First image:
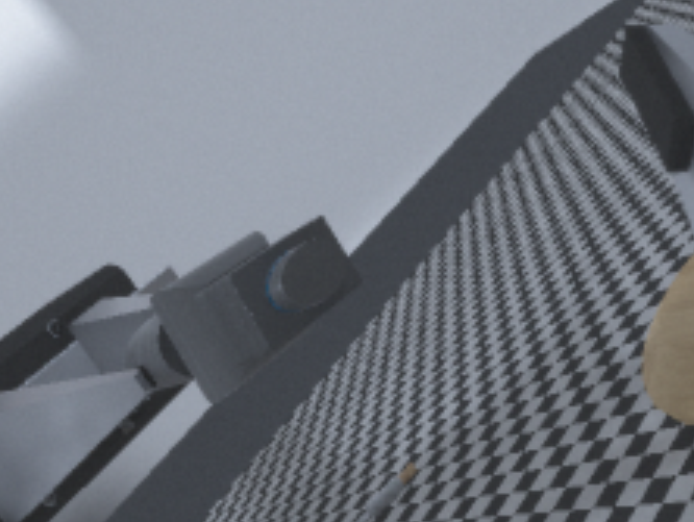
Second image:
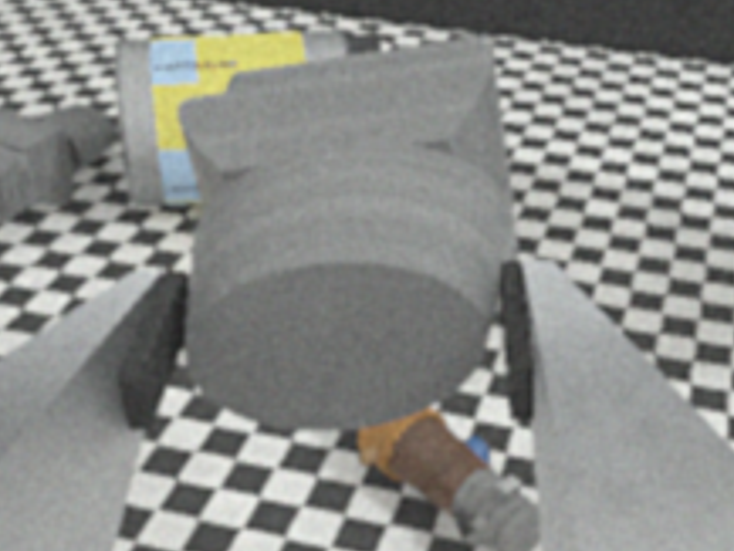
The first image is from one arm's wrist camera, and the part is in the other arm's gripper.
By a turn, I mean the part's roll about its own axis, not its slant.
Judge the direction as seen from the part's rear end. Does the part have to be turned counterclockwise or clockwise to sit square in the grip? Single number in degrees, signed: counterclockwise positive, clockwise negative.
-7

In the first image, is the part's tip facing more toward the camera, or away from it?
toward

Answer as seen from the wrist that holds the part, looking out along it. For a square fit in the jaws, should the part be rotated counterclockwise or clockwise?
clockwise

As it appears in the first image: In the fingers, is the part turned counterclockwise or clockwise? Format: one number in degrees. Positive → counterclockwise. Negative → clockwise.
-7

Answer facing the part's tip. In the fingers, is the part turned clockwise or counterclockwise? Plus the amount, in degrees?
7° clockwise
